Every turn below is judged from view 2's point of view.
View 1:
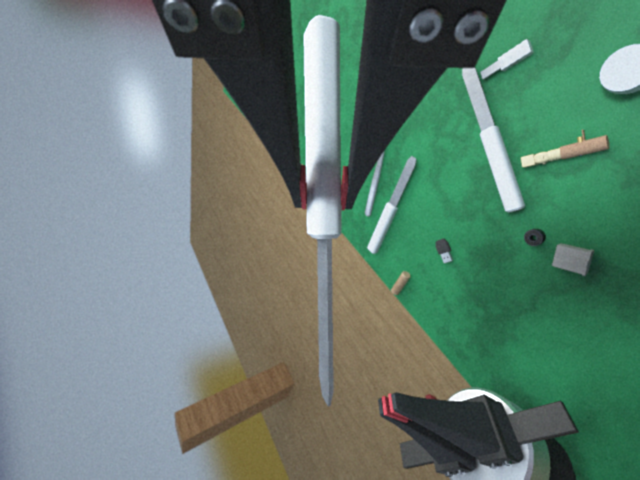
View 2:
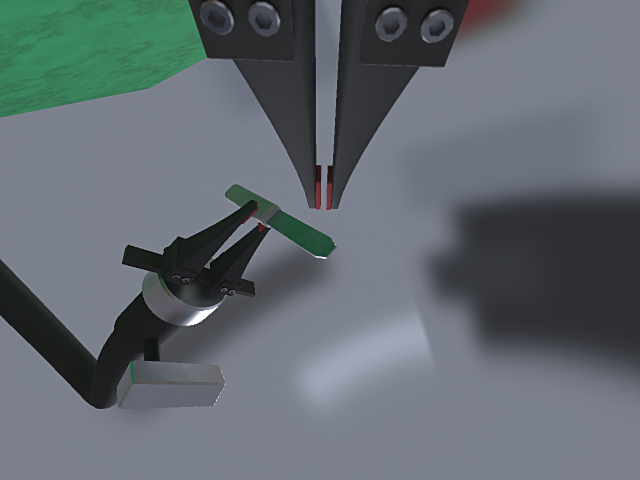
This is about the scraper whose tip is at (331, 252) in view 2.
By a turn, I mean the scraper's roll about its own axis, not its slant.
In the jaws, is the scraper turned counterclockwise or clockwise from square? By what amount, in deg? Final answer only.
18 deg clockwise

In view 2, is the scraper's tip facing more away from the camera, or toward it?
toward

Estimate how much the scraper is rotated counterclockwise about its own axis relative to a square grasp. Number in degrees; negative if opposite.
-18
